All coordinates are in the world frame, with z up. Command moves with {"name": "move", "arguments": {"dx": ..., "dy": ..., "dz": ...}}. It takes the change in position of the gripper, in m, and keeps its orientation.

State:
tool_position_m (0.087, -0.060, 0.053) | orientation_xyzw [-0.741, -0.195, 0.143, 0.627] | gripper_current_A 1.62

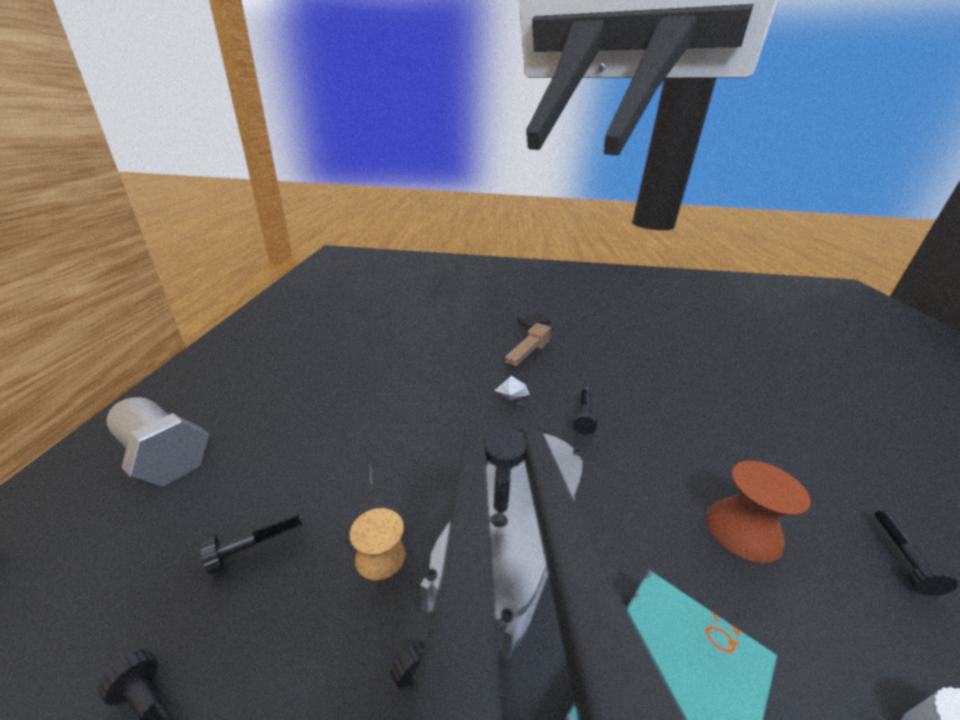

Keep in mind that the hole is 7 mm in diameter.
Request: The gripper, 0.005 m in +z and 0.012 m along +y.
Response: {"name": "move", "arguments": {"dx": 0.000, "dy": 0.012, "dz": 0.005}}
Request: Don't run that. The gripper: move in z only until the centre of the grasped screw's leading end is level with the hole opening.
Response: {"name": "move", "arguments": {"dx": 0.000, "dy": 0.000, "dz": -0.009}}
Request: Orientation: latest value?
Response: [-0.741, -0.195, 0.143, 0.627]
